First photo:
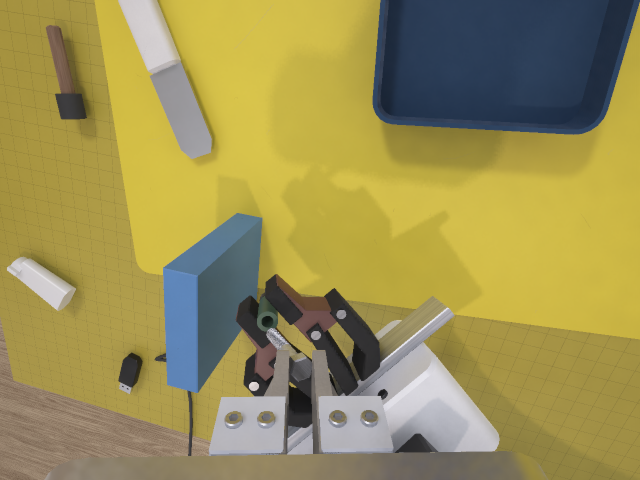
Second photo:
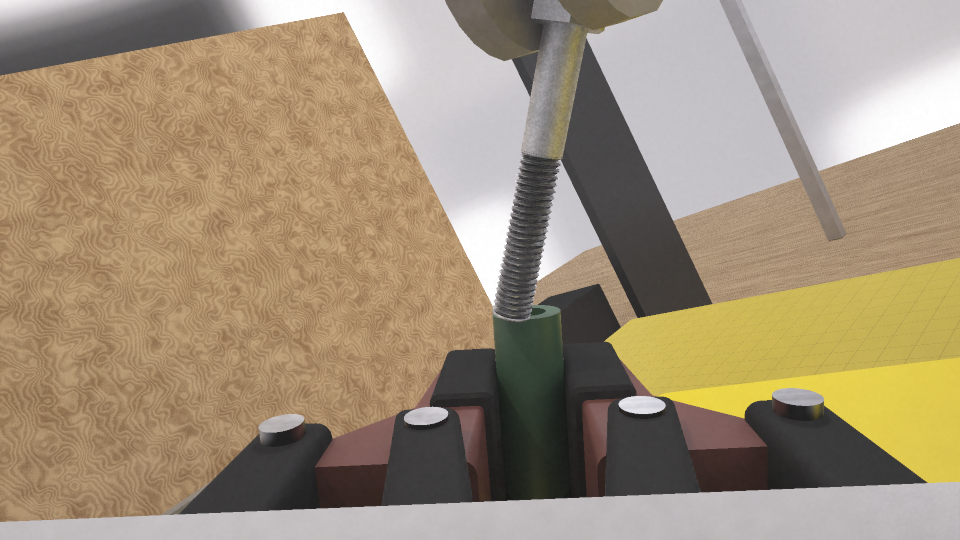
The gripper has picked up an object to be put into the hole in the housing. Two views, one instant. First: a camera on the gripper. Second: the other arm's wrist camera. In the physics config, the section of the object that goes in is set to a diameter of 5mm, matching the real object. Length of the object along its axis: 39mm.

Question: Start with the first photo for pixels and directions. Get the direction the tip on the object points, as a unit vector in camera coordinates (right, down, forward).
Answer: [-0.39, -0.10, 0.92]
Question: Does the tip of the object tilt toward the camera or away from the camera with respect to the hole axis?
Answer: away
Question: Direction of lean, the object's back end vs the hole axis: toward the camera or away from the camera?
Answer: toward
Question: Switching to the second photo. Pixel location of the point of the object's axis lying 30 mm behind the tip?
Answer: (558, 65)
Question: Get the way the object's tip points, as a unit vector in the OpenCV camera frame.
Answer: [-0.16, 0.94, 0.30]
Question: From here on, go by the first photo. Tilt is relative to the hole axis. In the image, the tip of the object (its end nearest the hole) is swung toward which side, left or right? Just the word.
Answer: left
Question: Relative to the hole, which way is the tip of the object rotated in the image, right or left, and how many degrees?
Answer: Left, 16 degrees
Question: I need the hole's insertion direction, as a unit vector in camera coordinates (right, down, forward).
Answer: [-0.11, -0.15, 0.98]
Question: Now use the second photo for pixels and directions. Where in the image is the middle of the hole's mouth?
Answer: (526, 311)
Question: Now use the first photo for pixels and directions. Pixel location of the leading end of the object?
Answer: (271, 333)
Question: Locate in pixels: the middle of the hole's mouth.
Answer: (267, 321)
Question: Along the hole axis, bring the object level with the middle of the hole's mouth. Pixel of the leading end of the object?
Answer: (271, 332)
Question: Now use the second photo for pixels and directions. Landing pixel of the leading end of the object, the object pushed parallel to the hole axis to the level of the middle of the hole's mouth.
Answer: (511, 321)
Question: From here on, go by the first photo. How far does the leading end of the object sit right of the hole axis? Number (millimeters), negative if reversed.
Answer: 2
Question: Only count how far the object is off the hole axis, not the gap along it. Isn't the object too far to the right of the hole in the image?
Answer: Yes
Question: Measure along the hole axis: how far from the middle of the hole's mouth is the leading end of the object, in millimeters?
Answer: 1 mm
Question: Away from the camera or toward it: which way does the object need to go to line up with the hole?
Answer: toward
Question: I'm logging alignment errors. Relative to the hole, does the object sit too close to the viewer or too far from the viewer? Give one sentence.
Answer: It sits too far from the viewer.
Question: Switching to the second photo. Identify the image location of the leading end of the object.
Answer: (511, 314)
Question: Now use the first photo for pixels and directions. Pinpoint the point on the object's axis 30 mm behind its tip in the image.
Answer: (294, 360)
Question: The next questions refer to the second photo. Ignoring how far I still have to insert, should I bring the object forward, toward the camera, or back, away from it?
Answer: I should bring it back.
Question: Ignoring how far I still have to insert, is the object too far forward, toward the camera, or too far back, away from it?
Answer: It's too far forward.
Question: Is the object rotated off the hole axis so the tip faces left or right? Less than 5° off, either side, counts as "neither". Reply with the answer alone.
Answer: left
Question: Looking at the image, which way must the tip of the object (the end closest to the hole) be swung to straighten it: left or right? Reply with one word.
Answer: right
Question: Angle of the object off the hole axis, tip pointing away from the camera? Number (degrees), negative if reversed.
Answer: 9
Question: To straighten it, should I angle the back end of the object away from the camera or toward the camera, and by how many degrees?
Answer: Away from the camera, 9 degrees
